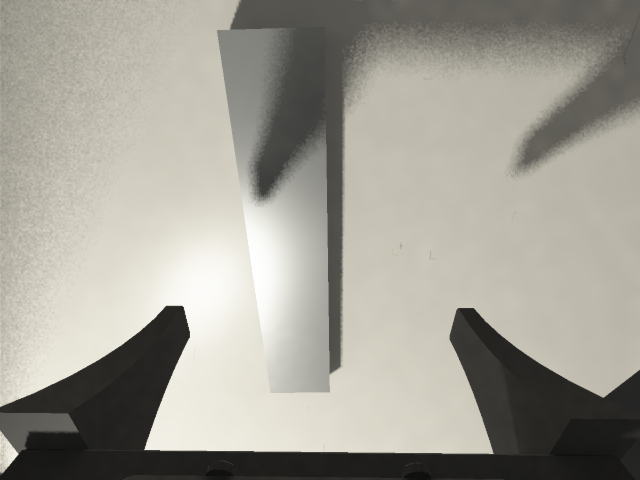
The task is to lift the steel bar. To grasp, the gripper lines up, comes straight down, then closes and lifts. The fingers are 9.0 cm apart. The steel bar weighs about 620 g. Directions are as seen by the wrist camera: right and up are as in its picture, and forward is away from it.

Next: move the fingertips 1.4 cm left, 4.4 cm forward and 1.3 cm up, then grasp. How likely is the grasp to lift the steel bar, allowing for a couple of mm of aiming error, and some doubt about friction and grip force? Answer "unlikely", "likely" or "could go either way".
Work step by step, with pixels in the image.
Open fingertips: [197, 270] and [383, 271]
Their height above the table: 0.9 cm
Way in: clear.
The fingers overlap it by 0.4 cm from their tips.
Width at the pads: 3.5 cm
Once gripped, the pads press on it head-on.
Weight: about 620 g
Center of mass: [290, 256], 0.7 cm horizontally from the middle of where it's gripped
The pads can hold that.
Answer: likely

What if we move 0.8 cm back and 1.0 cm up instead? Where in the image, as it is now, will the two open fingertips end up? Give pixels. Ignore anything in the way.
[175, 295] and [464, 297]

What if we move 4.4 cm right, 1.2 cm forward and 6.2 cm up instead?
[318, 148] and [555, 150]

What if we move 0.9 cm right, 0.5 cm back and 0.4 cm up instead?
[208, 312] and [487, 314]

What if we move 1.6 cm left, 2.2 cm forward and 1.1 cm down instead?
[172, 332] and [391, 334]

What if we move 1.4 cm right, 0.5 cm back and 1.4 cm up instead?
[222, 280] and [502, 282]

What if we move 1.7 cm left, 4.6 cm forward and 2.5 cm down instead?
[194, 346] and [377, 348]
